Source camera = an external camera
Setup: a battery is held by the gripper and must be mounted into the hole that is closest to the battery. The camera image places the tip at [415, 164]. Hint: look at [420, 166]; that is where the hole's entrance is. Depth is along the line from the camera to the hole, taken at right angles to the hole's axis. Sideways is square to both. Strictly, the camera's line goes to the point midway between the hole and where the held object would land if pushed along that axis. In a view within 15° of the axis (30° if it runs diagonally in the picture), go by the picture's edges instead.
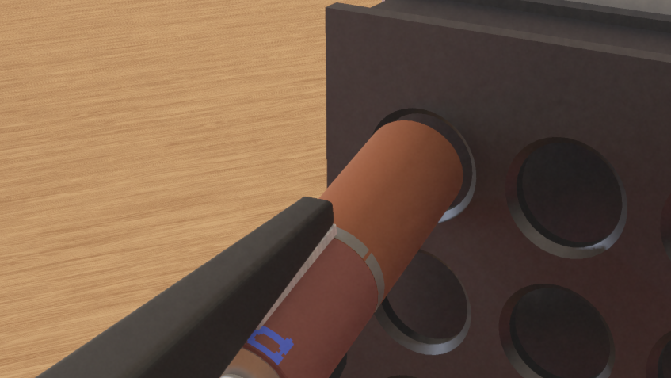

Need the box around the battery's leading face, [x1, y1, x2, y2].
[368, 119, 463, 209]

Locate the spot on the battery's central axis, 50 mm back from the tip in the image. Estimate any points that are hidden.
[287, 328]

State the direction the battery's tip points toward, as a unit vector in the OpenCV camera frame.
[0.45, -0.48, 0.75]

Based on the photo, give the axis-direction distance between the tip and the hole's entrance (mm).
1.7 mm

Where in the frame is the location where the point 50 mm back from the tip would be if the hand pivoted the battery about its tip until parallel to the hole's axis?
[253, 275]

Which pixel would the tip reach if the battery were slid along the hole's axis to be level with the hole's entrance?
[419, 161]

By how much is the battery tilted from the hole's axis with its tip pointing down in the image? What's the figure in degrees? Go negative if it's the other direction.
-10.8

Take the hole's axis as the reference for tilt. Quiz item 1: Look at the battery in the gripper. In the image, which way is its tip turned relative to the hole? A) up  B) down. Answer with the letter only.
A

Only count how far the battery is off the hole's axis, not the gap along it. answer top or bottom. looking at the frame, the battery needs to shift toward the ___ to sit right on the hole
bottom

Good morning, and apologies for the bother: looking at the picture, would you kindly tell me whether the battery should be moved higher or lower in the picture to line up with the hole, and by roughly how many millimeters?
Lower, by 0.8 mm
